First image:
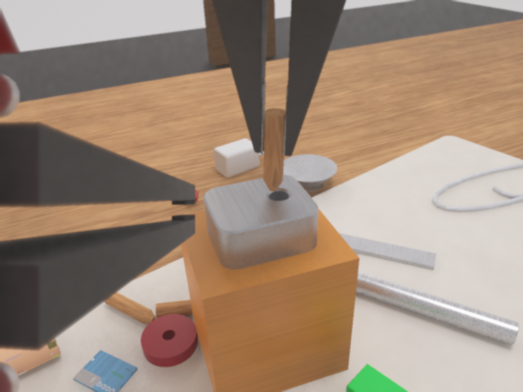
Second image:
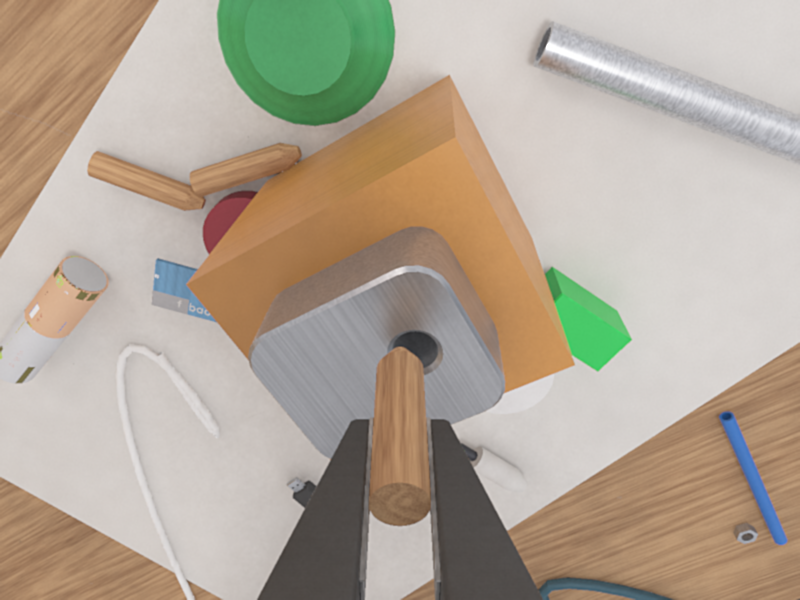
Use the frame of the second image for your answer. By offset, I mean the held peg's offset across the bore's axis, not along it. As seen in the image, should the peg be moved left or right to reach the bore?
Right
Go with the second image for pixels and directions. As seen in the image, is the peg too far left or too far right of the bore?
Too far left
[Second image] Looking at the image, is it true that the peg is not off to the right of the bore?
Yes
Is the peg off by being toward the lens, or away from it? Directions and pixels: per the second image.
Toward the lens, 0.9 mm.
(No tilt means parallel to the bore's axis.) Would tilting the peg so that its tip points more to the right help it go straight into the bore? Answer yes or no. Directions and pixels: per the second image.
yes
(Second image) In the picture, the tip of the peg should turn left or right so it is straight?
right
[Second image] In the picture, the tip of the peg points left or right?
left
